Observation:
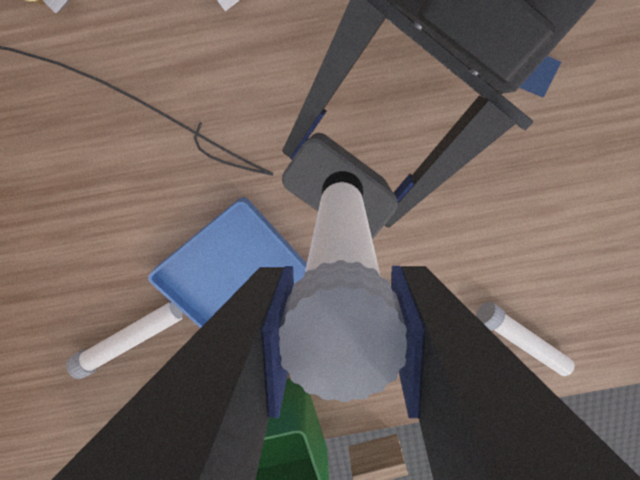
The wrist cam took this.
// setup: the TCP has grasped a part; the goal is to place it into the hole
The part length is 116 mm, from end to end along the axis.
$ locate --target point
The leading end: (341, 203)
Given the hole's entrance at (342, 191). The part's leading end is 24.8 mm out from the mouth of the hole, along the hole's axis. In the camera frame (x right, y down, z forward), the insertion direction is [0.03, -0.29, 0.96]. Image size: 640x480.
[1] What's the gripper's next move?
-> It's lined up and straight, so guide it straight in.
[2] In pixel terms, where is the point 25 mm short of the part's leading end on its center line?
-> (341, 217)
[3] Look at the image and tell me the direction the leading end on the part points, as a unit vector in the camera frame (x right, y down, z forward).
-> [0.03, -0.29, 0.96]
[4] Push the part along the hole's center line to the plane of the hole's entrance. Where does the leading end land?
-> (341, 192)
